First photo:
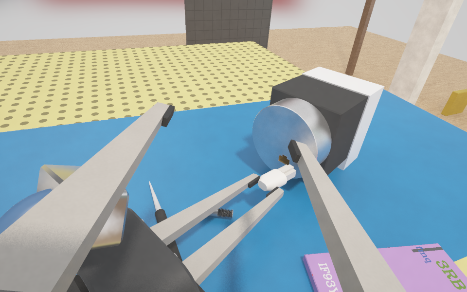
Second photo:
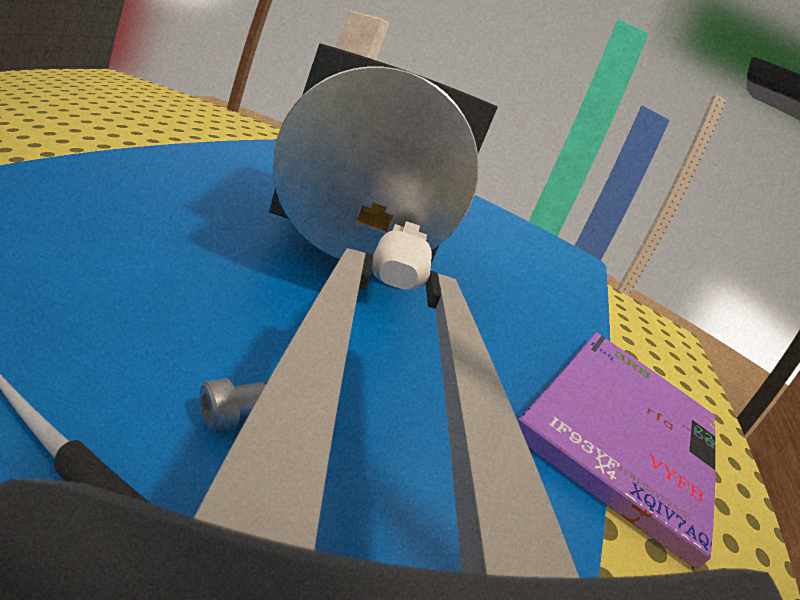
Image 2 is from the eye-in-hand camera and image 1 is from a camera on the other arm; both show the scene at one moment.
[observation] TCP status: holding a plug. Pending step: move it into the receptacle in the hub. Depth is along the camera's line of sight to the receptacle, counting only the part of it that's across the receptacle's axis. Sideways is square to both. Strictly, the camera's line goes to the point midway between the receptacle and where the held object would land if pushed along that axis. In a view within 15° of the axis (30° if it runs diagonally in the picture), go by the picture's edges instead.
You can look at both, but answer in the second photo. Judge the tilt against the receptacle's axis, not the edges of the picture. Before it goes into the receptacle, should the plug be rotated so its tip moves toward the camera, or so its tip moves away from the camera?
It should be rotated so its tip moves toward the camera.

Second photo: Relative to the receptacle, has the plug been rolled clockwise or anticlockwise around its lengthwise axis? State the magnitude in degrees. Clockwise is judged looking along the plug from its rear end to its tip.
3 degrees anticlockwise

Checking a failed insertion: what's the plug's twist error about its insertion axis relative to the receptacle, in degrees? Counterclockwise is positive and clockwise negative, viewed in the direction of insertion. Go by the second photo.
3°

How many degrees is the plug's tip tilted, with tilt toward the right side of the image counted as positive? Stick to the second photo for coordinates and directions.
5°

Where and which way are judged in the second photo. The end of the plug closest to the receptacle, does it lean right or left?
It leans right.

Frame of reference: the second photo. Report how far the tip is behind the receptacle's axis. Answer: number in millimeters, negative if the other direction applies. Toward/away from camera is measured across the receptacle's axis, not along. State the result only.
3.9

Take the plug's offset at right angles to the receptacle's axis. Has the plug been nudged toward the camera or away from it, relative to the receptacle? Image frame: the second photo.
Away from it
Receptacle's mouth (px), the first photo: (284, 160)
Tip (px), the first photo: (290, 170)
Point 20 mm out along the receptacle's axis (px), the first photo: (271, 169)
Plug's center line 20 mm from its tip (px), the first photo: (276, 178)
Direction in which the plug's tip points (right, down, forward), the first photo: [0.77, -0.30, 0.57]
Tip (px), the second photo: (408, 237)
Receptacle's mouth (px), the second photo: (374, 218)
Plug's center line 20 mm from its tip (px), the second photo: (403, 255)
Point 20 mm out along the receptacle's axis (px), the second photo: (371, 237)
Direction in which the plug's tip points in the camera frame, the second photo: [0.09, -0.41, 0.91]
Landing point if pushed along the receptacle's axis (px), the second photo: (408, 231)
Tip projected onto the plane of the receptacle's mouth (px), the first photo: (295, 167)

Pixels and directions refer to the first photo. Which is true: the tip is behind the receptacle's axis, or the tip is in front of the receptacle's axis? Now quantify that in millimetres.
6.5 mm in front

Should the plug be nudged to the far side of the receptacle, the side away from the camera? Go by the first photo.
Yes

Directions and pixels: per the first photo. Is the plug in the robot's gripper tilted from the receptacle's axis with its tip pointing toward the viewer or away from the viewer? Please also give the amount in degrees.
1 degree toward
